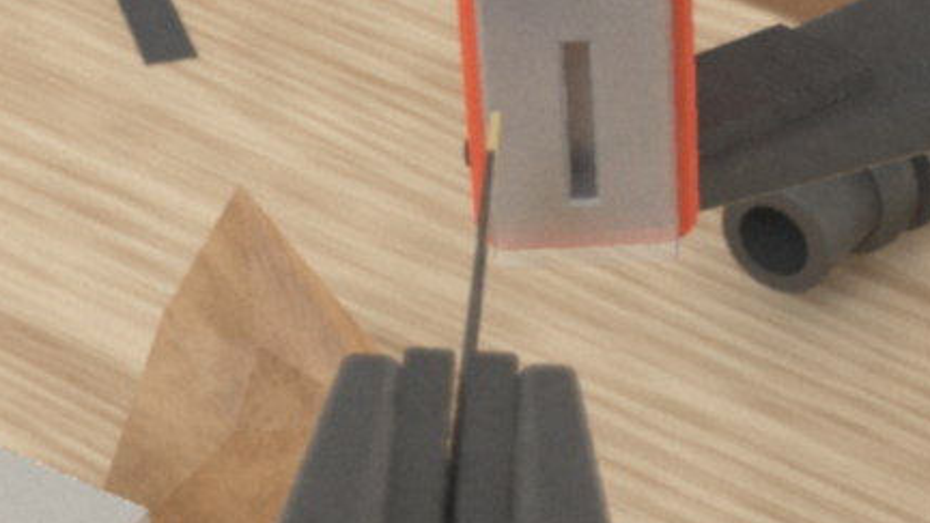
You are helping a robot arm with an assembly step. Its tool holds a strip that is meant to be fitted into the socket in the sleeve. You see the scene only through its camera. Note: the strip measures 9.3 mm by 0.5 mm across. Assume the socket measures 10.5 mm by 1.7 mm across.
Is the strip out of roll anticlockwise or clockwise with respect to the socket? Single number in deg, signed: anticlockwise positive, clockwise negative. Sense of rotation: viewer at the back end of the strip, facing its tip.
-7.9

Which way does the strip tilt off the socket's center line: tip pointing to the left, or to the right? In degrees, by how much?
1.1 degrees right

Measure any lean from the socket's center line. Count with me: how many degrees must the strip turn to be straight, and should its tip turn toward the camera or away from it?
5.6 degrees, away from the camera.

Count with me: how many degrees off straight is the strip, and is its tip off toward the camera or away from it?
5.6 degrees, toward the camera.

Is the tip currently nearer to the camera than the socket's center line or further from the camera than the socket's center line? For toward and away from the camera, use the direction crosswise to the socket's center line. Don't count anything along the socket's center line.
Further

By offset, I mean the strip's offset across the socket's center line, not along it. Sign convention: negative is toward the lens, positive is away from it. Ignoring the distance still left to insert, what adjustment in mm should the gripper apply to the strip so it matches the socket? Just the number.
-1.5

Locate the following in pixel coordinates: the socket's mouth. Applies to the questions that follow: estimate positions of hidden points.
[579, 124]

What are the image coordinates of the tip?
[490, 179]

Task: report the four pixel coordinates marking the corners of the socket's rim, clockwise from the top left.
[560, 45], [589, 44], [597, 200], [569, 201]

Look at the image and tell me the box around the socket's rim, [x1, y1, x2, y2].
[560, 44, 597, 201]

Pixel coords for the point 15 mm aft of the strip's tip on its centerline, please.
[470, 338]

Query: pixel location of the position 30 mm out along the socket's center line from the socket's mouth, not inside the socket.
[576, 407]

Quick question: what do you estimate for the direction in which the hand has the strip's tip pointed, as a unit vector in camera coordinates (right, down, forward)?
[-0.04, -0.51, 0.86]

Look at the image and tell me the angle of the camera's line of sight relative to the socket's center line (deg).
26.1

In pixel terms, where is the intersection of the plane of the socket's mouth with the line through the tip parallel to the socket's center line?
[494, 143]

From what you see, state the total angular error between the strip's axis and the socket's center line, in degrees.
5.8
